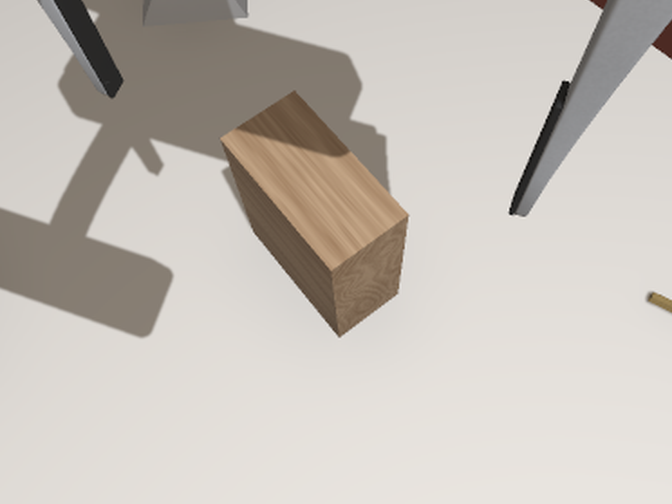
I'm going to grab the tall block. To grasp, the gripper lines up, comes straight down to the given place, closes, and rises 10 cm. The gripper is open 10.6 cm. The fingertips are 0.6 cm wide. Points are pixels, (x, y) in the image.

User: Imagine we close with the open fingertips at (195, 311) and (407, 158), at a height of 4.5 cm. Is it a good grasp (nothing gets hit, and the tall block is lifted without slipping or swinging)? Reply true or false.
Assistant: true
